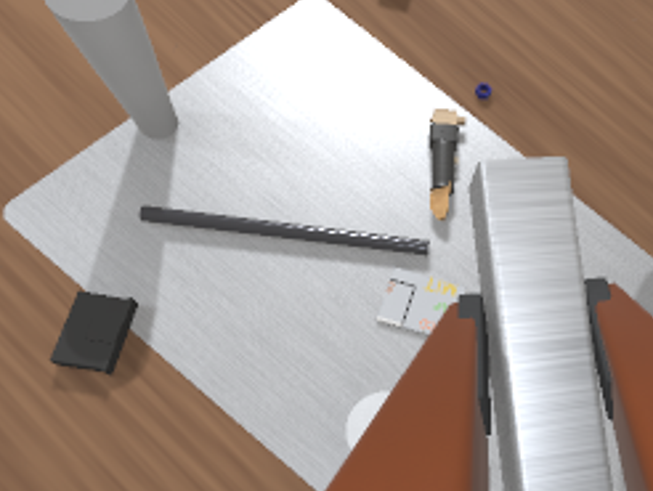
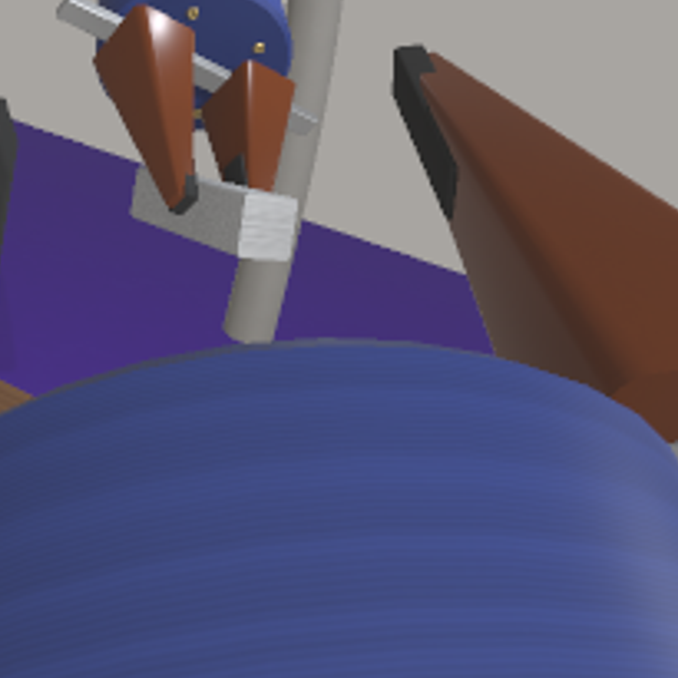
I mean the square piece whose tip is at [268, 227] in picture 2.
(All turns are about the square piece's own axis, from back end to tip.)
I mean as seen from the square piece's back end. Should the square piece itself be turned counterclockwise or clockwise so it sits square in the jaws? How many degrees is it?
counterclockwise, 14 deg

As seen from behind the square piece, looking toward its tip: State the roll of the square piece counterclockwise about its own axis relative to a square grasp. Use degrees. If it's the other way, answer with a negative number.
-14
